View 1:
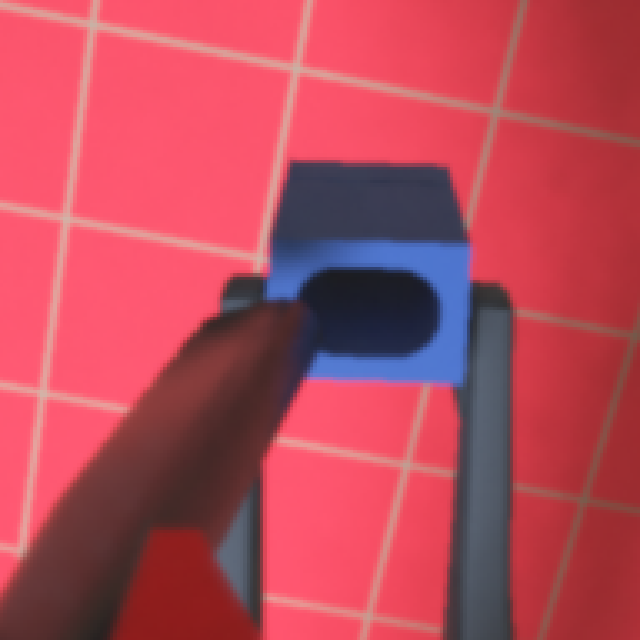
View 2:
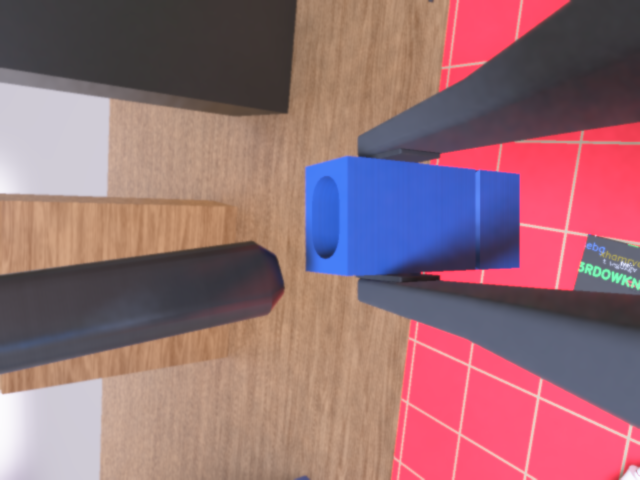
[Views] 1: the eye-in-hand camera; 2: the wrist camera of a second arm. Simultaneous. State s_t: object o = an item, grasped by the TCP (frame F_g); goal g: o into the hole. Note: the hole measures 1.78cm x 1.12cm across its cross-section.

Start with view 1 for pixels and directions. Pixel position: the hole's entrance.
[367, 312]

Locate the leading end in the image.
[262, 332]

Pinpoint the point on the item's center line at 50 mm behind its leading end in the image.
[145, 512]

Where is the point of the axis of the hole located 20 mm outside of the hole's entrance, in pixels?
[367, 364]

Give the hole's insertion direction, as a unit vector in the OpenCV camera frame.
[0.00, -0.33, 0.95]

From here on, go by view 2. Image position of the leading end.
[276, 274]

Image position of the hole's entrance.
[325, 217]

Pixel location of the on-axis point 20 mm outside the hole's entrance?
[236, 215]

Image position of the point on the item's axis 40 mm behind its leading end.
[54, 314]

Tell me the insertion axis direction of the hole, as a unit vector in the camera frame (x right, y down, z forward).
[0.86, 0.00, 0.51]

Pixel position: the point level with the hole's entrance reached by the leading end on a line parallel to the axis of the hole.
[323, 272]

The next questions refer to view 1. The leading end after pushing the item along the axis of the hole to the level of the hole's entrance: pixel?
[268, 305]

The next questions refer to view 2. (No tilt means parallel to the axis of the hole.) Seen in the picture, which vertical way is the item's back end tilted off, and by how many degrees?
Down, 7°

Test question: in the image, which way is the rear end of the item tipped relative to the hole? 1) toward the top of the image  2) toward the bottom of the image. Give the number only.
2

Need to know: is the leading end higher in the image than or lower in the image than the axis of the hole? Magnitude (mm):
Lower, 11.8 mm

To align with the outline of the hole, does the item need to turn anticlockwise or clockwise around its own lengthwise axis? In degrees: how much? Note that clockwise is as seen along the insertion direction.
Clockwise, 20°

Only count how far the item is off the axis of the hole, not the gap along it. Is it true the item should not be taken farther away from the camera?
Yes

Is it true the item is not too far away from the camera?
No

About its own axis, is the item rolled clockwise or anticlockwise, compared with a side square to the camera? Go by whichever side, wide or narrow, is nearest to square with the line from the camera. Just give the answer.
Anticlockwise
